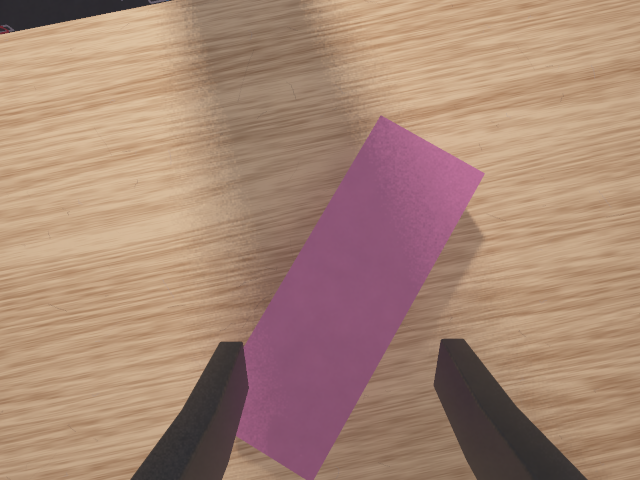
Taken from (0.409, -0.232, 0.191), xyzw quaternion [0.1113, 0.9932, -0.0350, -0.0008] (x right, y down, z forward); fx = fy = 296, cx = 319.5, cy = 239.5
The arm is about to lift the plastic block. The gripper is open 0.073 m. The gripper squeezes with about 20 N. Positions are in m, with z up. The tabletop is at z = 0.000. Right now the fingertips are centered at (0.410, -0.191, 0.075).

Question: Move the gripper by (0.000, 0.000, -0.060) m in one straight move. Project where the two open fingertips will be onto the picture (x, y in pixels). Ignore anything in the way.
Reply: (272, 329) and (397, 328)

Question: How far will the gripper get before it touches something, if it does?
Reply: About 0.033 m

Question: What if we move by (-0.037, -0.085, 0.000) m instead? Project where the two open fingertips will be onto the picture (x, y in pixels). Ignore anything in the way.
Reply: (291, 134) and (472, 131)

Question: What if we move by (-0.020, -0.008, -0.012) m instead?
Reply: (294, 326) and (466, 323)
